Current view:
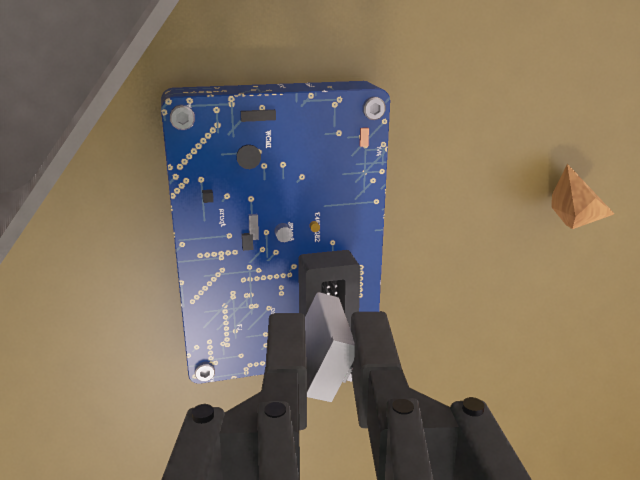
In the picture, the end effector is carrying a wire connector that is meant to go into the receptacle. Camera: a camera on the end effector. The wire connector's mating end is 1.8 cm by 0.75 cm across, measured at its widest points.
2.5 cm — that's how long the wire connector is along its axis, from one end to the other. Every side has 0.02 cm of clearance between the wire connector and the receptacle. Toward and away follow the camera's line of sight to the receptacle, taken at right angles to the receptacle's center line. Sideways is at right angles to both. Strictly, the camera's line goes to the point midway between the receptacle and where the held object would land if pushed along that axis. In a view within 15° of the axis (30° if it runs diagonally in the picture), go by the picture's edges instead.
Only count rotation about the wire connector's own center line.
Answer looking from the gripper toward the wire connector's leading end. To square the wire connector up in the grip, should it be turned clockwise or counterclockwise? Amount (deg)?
counterclockwise, 23 degrees
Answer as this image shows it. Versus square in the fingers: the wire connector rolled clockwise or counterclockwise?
clockwise
